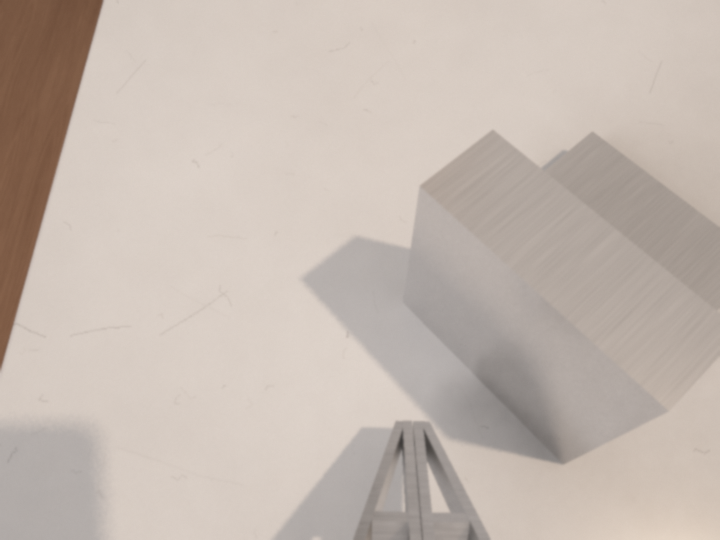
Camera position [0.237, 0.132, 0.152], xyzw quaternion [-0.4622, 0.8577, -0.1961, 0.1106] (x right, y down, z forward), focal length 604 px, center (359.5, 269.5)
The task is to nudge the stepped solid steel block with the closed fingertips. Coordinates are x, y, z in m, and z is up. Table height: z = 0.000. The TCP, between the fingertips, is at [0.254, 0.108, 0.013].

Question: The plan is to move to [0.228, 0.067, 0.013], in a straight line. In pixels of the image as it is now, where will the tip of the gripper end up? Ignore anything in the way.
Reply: [626, 426]

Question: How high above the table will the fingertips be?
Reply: 0.013 m

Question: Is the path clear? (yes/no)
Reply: no

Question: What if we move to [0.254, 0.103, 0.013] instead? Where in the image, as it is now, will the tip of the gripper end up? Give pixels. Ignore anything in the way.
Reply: [430, 419]

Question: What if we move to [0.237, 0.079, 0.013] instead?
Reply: [560, 422]
